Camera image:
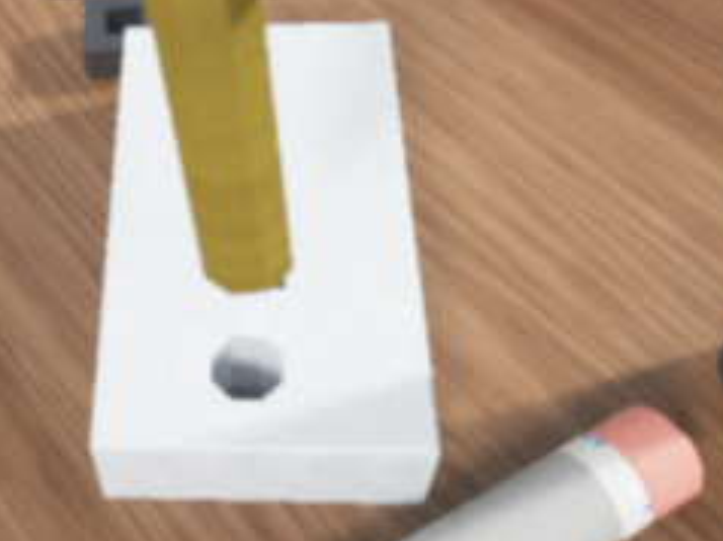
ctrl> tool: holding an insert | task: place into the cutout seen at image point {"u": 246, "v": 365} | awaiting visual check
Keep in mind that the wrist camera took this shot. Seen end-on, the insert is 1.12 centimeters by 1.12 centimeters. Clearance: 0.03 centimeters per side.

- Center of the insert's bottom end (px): (248, 259)
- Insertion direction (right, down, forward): [0.09, 0.61, 0.79]
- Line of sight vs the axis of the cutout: 27.9 degrees
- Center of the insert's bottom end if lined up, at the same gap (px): (245, 209)
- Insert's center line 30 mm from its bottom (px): (216, 68)
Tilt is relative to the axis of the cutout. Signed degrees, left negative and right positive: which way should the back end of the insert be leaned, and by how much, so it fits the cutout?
+6.1°
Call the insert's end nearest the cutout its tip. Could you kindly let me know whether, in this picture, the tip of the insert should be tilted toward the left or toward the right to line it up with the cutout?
The tip should be tilted toward the left.
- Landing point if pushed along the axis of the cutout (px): (248, 409)
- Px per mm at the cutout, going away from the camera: 5.6
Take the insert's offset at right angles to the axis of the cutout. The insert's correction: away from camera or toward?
Away from the camera.
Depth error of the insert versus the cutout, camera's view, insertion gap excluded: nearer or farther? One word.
nearer
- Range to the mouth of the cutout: 17.3 cm
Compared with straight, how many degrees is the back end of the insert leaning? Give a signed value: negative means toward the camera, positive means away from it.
+8.3°
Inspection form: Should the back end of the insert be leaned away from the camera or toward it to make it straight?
The back end should be leaned 8.3° toward the camera.
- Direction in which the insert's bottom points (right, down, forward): [0.18, 0.71, 0.68]
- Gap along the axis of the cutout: 42.0 mm
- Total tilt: 10.3 degrees
